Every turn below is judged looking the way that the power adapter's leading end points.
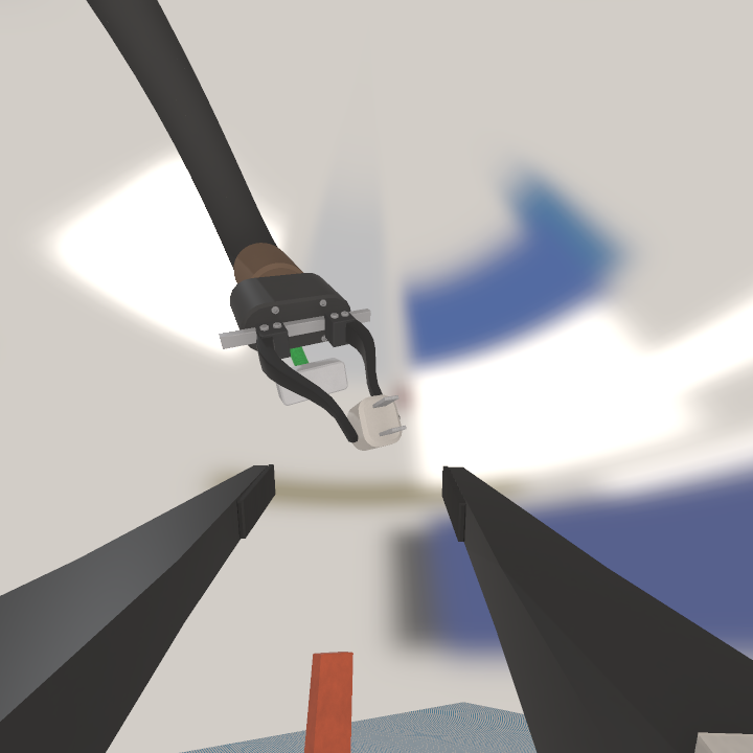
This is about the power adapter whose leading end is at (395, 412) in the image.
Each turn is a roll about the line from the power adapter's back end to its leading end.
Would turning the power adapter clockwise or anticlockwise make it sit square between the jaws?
Clockwise

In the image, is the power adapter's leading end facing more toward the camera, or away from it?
Toward
